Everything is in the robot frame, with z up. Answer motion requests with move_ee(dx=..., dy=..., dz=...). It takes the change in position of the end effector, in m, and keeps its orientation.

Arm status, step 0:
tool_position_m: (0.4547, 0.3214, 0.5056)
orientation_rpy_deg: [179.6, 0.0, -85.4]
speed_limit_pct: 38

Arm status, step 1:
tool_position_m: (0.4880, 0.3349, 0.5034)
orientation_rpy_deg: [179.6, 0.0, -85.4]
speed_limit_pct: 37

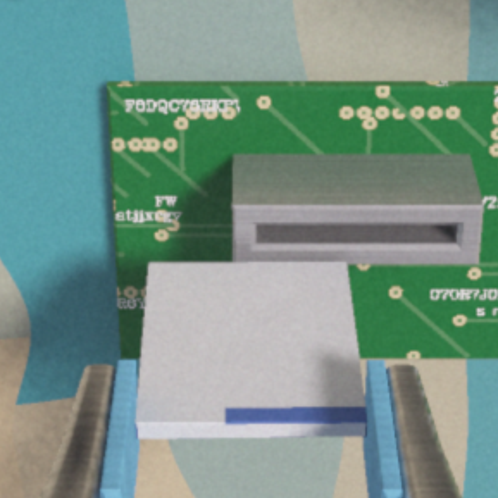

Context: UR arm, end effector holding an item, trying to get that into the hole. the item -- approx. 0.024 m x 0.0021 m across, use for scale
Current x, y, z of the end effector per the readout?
(0.4880, 0.3349, 0.5034)
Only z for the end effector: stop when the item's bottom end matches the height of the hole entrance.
move_ee(dx=0.0000, dy=0.0000, dz=-0.0020)
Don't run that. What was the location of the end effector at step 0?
(0.4547, 0.3214, 0.5056)
